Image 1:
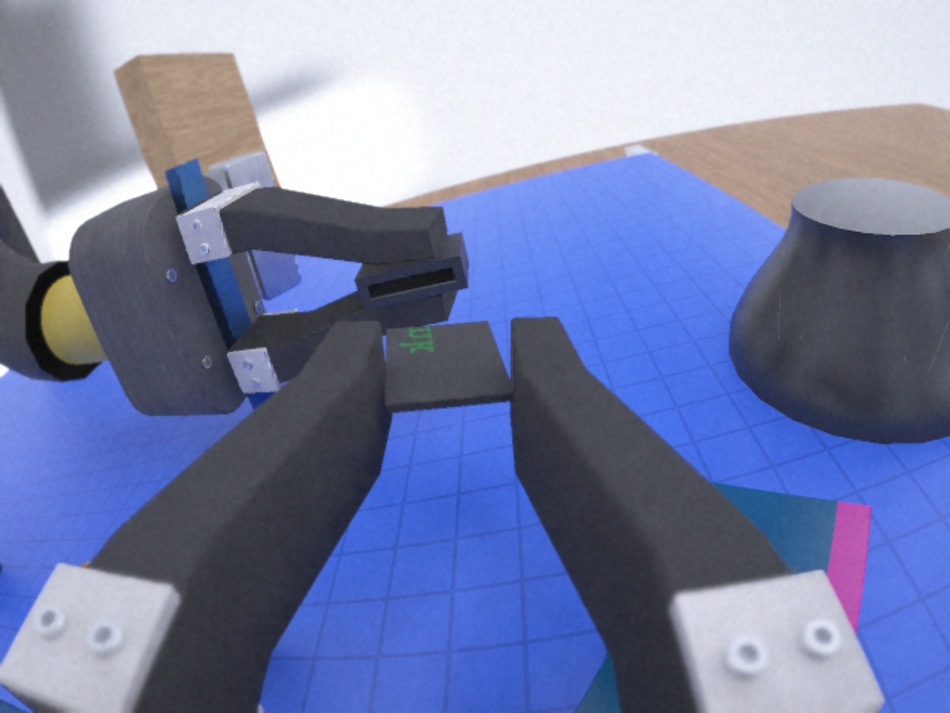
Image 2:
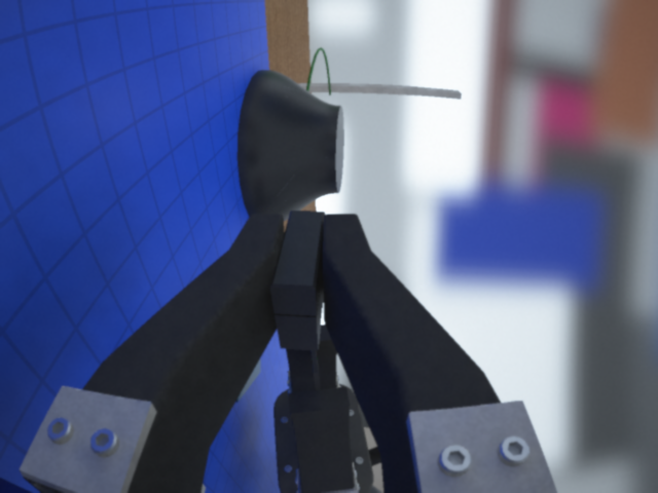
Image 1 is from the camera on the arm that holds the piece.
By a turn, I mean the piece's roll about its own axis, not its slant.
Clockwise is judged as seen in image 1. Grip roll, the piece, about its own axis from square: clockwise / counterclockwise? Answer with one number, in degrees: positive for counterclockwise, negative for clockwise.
0
